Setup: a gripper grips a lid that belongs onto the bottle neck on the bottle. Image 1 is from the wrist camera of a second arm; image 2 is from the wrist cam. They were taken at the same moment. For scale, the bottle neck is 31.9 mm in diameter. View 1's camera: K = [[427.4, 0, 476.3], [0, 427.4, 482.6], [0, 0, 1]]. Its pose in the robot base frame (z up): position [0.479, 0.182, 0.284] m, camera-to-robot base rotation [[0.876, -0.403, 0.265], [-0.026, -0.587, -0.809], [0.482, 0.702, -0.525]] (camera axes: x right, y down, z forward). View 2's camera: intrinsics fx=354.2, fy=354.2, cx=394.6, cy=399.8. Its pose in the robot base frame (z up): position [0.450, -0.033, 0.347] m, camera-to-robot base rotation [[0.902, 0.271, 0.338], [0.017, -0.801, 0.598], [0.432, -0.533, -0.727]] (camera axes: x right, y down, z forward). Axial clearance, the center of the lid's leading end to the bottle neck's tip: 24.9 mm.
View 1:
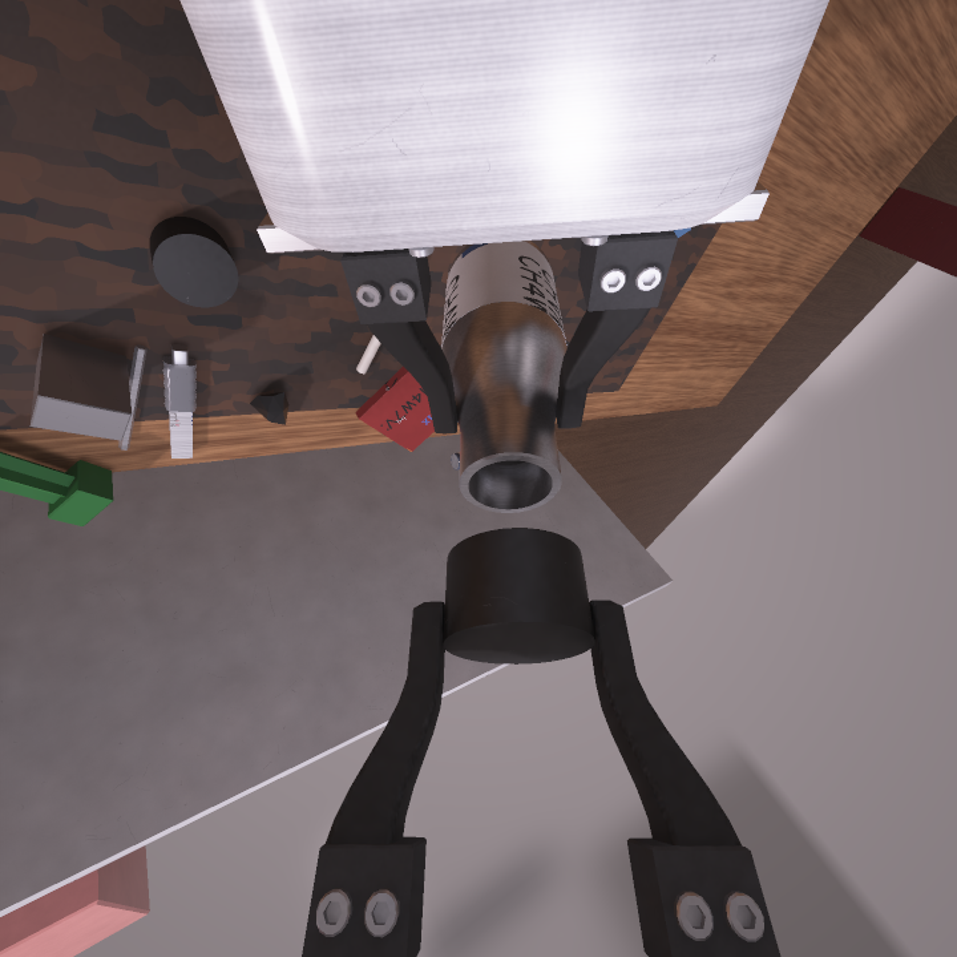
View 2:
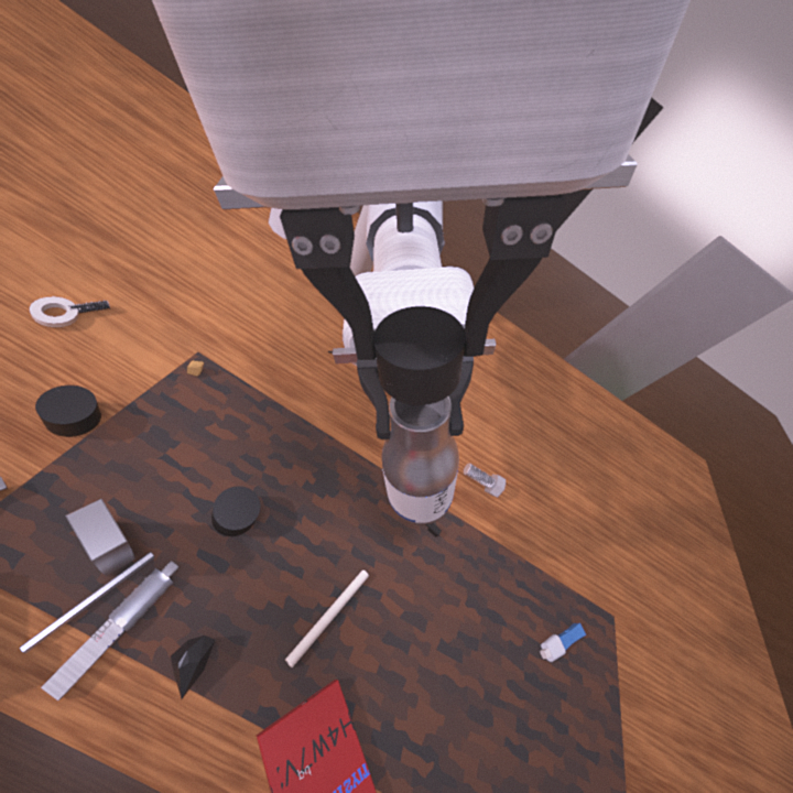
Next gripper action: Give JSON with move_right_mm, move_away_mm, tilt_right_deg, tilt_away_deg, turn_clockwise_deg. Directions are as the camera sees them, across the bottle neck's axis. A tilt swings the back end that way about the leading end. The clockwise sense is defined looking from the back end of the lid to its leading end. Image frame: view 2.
{"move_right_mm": 0.1, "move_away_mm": 0.3, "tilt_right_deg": 0, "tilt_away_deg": 0, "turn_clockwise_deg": 0}
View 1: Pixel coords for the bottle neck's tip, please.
(510, 486)
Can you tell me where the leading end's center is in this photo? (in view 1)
(513, 560)
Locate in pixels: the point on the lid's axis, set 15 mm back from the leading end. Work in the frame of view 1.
(516, 614)
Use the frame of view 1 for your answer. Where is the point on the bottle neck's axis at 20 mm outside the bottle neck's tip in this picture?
(513, 544)
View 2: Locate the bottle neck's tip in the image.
(419, 404)
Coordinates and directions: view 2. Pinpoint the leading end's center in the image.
(419, 372)
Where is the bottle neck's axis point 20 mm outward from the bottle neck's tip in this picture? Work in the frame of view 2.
(419, 379)
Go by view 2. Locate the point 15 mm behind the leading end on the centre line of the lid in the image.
(419, 349)
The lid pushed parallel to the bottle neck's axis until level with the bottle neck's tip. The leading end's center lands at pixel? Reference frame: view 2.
(419, 405)
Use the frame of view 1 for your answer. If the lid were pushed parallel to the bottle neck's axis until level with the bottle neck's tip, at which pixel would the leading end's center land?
(509, 487)
